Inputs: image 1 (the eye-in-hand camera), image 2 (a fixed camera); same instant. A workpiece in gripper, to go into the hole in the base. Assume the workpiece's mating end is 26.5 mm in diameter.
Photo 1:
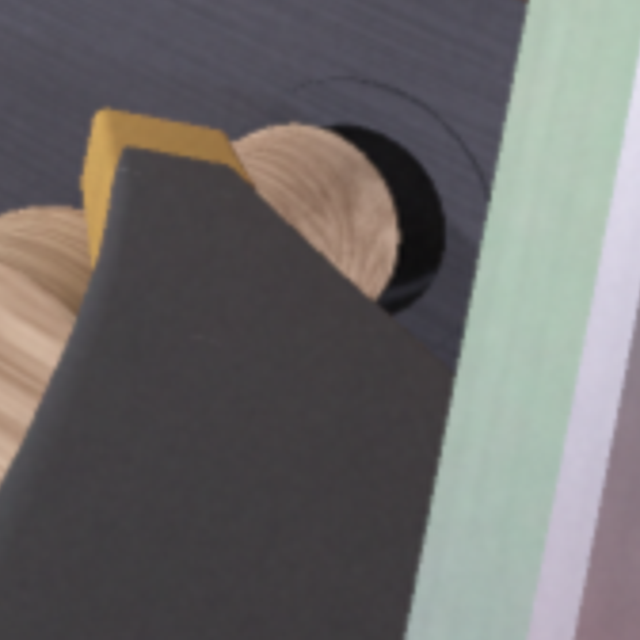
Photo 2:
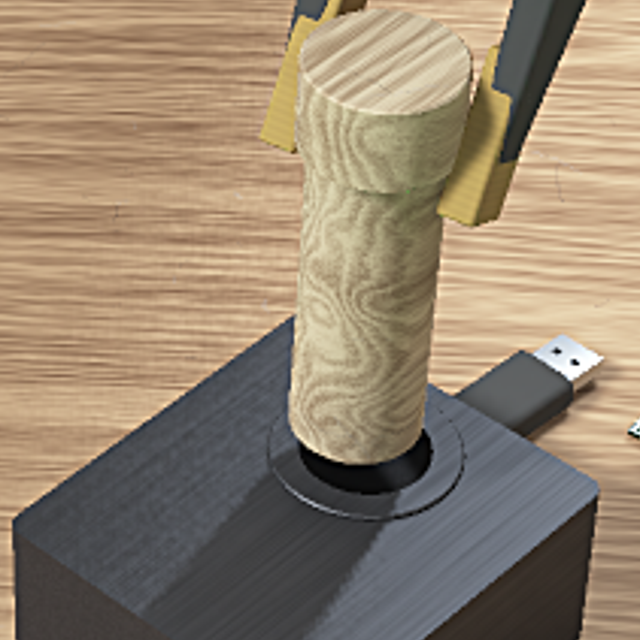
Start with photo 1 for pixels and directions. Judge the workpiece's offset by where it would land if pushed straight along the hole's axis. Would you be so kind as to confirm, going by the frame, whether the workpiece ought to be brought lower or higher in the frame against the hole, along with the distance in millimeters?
Lower, 1 mm

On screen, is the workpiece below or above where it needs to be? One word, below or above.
above

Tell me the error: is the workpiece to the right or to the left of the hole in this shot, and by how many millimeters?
To the left, 4 millimeters

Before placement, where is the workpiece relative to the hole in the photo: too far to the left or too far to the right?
It's too far to the left.

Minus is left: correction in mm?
4 mm
